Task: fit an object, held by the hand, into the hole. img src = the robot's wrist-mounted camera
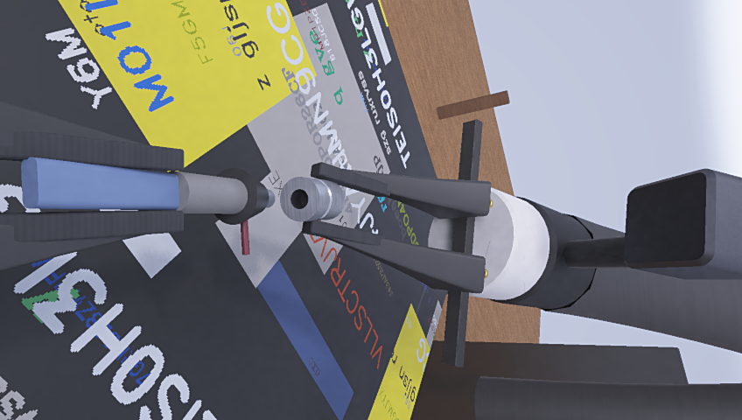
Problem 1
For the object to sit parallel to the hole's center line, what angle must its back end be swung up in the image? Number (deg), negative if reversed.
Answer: -1

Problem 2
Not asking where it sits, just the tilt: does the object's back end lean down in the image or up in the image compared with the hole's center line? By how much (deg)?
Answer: Up, 1°

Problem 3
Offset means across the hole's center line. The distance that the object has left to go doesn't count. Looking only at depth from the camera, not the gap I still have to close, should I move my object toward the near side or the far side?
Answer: Toward the near side.

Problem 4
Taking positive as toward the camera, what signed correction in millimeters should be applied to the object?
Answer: +6 mm
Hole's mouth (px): (299, 199)
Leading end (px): (267, 198)
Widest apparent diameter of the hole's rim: 20 px
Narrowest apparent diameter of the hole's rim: 18 px
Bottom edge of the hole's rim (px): (299, 209)
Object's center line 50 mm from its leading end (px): (140, 190)
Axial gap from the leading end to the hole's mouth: 11 mm
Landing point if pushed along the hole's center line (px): (284, 199)
